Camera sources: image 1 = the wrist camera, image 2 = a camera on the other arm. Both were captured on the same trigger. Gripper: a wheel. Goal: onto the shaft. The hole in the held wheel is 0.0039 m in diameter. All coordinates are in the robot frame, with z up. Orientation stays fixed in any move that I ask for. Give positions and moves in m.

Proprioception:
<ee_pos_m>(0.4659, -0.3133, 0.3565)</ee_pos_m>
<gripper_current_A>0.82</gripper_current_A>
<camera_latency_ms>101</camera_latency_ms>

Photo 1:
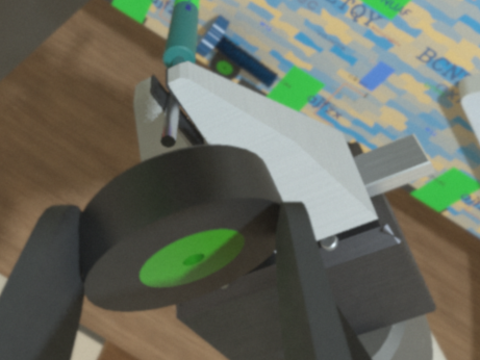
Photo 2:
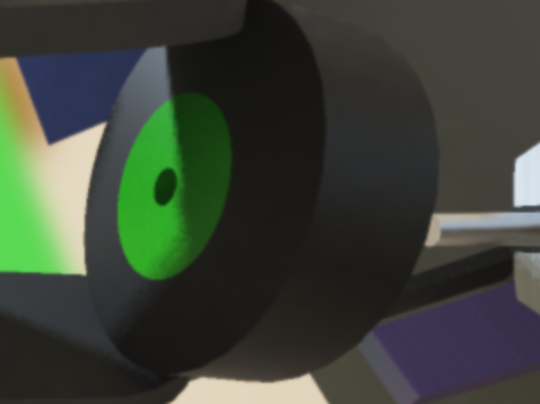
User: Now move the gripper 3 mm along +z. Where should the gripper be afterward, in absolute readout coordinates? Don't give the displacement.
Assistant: (0.4659, -0.3133, 0.3595)
